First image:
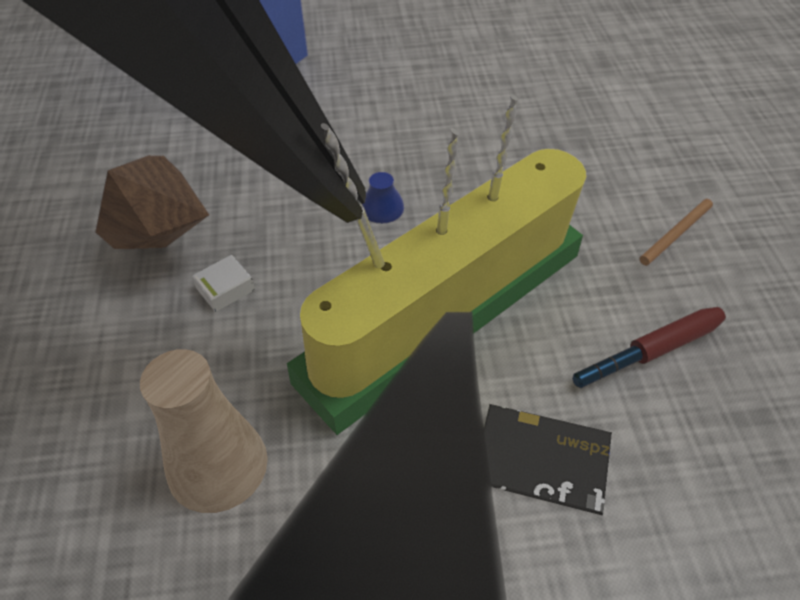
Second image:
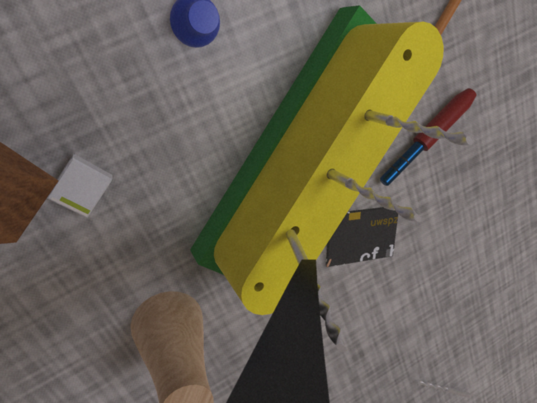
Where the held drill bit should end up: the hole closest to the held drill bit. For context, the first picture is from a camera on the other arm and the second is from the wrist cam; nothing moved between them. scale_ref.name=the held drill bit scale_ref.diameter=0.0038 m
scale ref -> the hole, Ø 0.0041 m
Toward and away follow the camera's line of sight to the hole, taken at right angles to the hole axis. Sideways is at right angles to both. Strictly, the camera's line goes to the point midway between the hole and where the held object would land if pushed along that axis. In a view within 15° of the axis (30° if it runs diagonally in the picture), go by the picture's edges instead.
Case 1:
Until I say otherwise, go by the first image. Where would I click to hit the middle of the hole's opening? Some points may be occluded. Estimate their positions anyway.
[385, 266]
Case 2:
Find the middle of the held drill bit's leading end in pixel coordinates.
[379, 264]
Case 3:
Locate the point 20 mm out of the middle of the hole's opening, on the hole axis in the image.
[387, 228]
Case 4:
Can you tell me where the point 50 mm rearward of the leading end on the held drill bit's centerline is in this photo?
[337, 158]
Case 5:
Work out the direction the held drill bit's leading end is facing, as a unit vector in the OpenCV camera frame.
[0.23, 0.58, 0.78]
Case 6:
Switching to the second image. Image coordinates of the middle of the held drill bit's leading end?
[290, 233]
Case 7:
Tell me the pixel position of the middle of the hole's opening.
[294, 231]
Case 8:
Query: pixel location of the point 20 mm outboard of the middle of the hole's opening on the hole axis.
[321, 253]
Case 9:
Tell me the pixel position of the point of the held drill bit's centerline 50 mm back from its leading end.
[327, 317]
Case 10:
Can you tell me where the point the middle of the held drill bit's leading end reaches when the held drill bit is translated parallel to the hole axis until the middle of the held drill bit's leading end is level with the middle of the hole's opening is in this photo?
[289, 232]
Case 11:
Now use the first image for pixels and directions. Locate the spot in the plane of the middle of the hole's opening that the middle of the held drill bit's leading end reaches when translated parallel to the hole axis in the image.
[379, 265]
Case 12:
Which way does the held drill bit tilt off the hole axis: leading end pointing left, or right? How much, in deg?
Right, 15°
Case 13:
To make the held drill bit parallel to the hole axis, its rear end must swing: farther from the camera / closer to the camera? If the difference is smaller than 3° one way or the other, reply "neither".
neither
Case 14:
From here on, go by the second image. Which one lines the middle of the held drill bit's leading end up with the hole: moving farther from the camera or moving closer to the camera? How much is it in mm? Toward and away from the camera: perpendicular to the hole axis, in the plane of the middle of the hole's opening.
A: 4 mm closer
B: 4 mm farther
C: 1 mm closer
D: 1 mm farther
D
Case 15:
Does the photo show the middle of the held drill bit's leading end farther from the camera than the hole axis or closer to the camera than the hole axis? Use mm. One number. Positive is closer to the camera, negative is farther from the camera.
1
